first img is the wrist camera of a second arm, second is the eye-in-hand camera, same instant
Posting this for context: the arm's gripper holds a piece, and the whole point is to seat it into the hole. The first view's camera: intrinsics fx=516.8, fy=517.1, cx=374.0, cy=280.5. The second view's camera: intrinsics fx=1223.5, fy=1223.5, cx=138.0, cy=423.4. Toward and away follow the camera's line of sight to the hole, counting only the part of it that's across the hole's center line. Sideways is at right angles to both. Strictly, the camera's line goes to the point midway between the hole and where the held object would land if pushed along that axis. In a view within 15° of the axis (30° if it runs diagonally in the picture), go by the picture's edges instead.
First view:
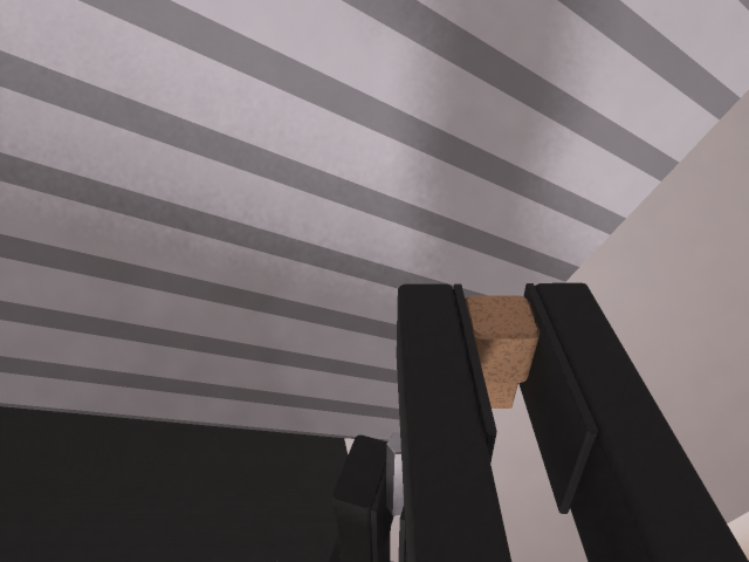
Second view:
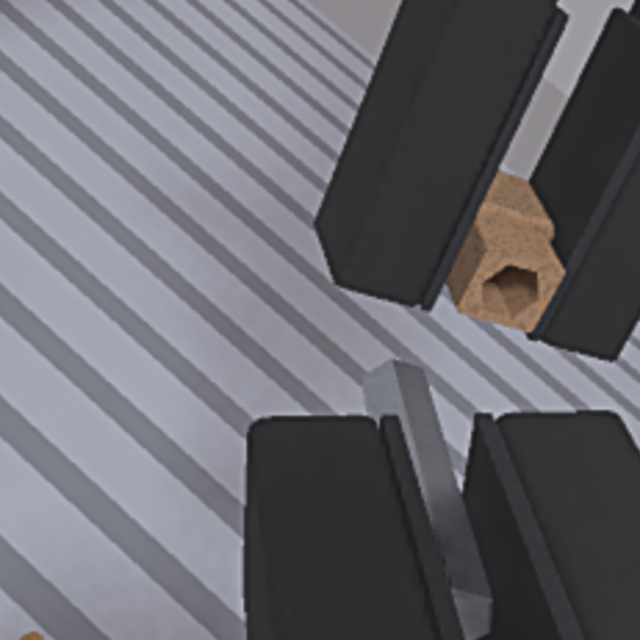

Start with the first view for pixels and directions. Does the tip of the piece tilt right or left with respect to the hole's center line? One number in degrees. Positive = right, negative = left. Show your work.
Tip at (400, 442)
30 mm back along its center line: (398, 497)
If it were straight, that would be at (398, 500)
The difference has a component of 0.5 px left
At about 3.36 px/mm, that's 0.5 / 3.36 = 0.1 mm
Its tail end leans asin(0.1 / 30) = 0° that way
Answer: 0
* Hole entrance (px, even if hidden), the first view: (485, 391)
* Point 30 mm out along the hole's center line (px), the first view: (470, 464)
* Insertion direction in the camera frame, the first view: [-0.01, -0.78, -0.63]
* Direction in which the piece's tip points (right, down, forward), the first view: [-0.01, -0.76, -0.65]
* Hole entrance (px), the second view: (510, 291)
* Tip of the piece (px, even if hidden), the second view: (393, 384)
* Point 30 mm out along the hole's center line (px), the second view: (578, 435)
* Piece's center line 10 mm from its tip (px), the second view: (408, 441)
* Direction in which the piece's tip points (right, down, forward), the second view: [0.02, -0.60, 0.80]
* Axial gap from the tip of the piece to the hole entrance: 24.3 mm
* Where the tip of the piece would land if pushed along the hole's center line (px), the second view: (361, 273)
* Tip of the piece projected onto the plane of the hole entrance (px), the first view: (403, 381)

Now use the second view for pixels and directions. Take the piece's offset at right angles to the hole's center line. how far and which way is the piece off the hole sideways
15.8 mm left

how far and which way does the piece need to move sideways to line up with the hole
15.8 mm right
